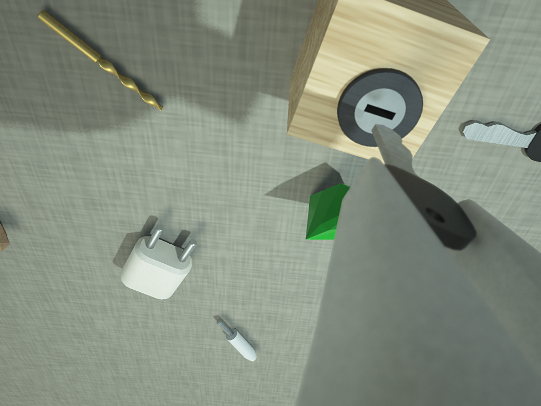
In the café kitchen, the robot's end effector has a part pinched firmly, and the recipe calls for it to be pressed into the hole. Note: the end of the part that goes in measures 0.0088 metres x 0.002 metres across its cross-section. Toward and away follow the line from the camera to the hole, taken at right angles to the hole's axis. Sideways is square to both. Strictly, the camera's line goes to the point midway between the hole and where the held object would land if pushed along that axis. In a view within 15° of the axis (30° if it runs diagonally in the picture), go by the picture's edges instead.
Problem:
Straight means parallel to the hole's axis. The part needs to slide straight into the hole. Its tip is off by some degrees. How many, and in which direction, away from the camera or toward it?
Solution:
8 degrees, away from the camera.

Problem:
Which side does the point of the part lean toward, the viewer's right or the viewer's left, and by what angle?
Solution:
The viewer's left, 3°

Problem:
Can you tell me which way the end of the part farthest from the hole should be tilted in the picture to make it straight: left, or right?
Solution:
Left

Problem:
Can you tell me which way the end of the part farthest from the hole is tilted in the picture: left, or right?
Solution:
Right

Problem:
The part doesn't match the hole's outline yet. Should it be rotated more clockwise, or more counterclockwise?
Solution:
It should be rotated more counterclockwise.
